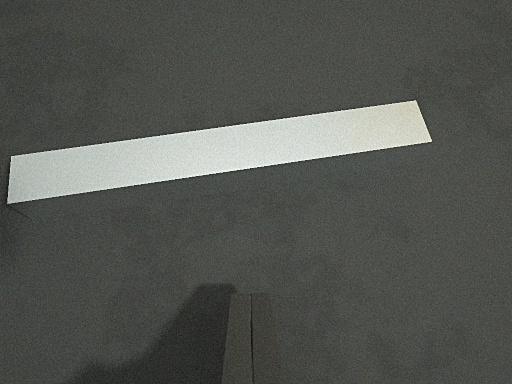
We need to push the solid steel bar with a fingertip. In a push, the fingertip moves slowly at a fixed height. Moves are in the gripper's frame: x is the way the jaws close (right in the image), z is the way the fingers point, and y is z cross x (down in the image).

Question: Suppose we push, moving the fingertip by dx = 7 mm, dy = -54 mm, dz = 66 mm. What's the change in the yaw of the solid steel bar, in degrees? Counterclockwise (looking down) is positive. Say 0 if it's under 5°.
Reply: 21
